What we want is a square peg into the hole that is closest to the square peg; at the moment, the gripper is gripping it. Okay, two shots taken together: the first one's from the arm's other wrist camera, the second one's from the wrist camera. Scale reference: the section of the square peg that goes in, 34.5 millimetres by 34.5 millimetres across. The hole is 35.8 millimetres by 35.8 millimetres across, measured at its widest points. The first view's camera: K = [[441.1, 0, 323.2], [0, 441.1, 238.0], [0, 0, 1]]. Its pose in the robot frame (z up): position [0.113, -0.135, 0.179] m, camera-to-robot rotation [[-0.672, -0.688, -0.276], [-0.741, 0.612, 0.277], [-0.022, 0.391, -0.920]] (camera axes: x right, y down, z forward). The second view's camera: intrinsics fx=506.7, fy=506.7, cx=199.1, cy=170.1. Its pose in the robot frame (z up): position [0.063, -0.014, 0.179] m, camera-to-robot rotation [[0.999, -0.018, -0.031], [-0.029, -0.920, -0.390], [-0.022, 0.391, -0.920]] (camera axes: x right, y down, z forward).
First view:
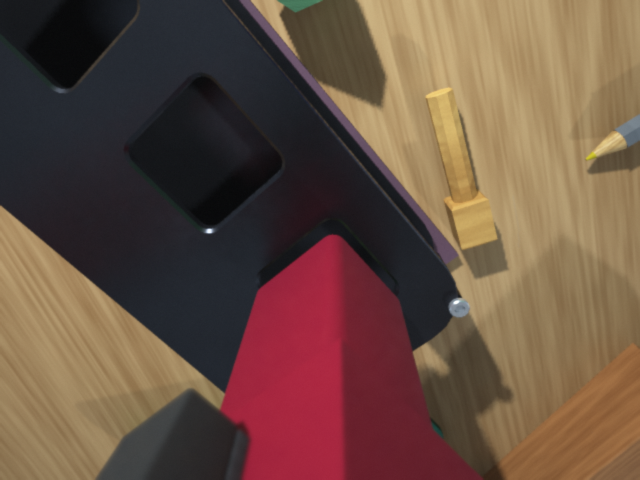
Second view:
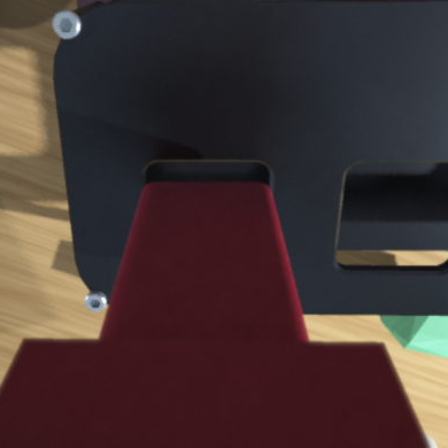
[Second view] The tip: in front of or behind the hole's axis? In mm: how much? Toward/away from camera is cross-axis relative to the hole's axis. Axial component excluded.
0.4 mm behind
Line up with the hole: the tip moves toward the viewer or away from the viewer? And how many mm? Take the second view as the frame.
0.4 mm toward
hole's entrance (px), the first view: [327, 285]
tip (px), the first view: [328, 300]
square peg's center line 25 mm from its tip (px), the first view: [327, 350]
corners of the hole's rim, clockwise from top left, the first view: [252, 279], [333, 215], [402, 290], [322, 346]
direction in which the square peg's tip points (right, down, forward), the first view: [0.02, -0.39, 0.92]
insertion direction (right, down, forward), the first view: [0.02, -0.39, 0.92]
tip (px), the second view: [206, 239]
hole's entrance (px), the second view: [207, 219]
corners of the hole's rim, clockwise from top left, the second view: [143, 163], [271, 163], [265, 271], [149, 270]
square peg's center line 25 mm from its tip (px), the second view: [205, 295]
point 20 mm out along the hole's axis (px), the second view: [206, 257]
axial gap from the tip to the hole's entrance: 10.4 mm
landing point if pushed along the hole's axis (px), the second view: [206, 220]
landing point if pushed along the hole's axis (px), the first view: [328, 284]
